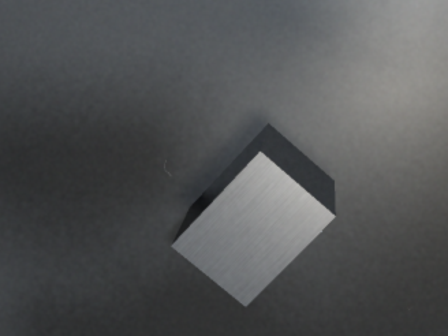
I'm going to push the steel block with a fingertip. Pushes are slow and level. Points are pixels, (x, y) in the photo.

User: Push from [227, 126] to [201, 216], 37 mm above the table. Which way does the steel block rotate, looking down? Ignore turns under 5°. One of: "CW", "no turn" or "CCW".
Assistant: CCW
